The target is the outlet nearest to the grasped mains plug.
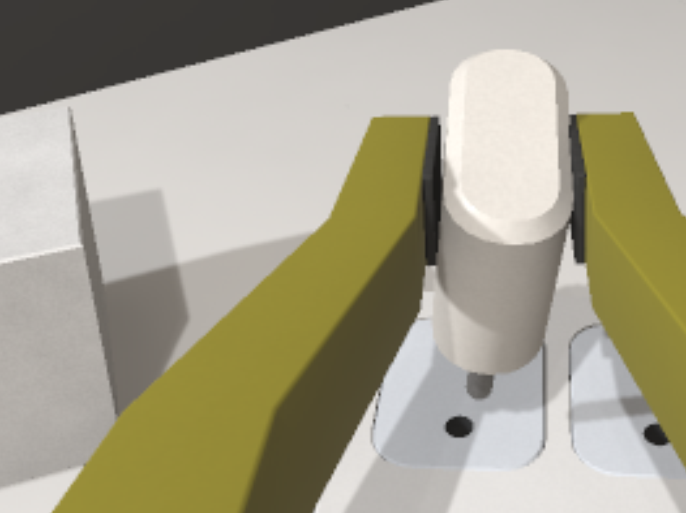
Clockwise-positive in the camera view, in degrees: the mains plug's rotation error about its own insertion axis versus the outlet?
-3°

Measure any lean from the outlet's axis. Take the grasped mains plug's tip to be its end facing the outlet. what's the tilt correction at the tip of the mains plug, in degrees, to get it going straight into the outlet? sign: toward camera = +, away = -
+17°

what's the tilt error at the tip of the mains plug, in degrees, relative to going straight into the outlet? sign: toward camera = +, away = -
-17°

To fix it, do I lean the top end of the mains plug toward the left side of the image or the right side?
Left side

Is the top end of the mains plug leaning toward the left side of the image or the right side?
Right side

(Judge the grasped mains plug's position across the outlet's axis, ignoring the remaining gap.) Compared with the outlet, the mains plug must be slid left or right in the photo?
Left

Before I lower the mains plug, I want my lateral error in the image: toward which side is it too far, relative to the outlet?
The right.

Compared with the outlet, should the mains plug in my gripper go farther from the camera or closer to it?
It should go farther from the camera.

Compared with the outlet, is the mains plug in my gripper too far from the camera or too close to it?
It's too close to the camera.
